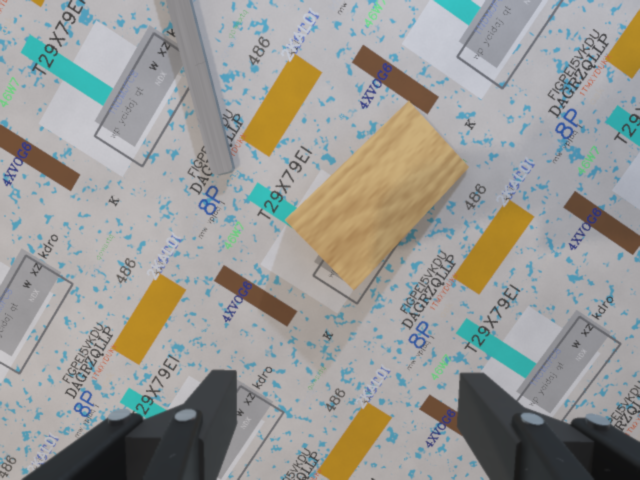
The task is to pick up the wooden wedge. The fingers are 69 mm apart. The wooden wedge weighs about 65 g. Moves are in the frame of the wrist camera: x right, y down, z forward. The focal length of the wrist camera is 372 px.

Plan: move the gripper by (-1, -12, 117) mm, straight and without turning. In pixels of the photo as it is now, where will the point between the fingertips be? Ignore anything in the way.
(332, 299)

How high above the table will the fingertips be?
17 mm

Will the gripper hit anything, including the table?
No
